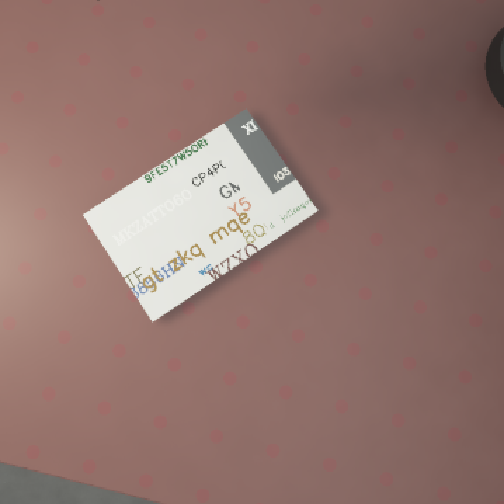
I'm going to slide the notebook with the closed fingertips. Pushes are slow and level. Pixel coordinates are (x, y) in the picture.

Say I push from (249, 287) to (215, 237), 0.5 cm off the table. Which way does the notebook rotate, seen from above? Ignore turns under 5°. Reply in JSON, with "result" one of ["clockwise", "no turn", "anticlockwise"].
{"result": "no turn"}
